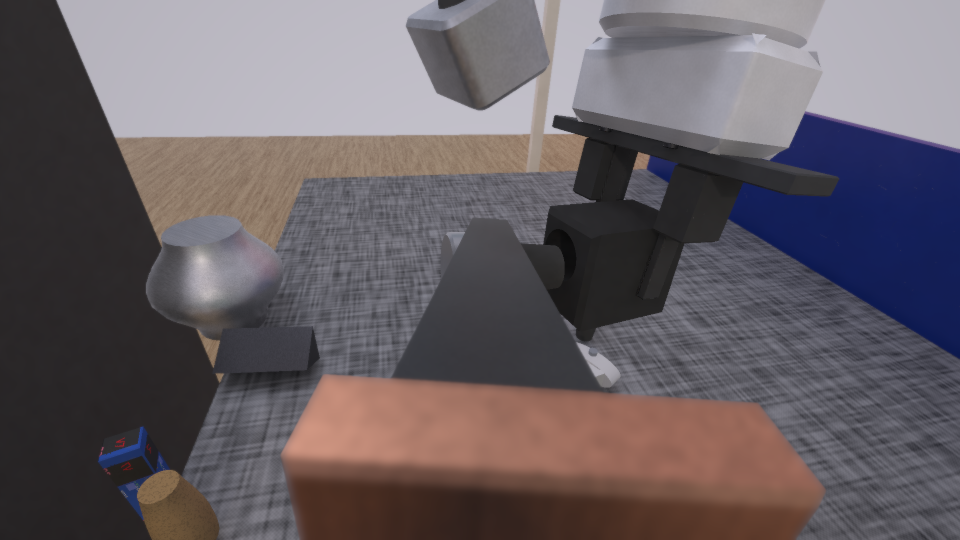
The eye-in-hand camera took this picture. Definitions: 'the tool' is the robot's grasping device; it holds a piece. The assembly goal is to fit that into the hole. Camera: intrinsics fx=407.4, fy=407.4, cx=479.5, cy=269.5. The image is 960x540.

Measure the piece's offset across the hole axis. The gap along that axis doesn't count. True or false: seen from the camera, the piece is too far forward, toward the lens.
True
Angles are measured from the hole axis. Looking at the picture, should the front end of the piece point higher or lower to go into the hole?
higher
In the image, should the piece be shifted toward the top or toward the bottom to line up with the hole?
Toward the top
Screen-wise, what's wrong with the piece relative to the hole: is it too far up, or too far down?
It's too far down on the screen.
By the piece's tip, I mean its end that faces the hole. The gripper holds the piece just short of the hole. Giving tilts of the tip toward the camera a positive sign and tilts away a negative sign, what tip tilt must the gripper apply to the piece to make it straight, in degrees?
-9°
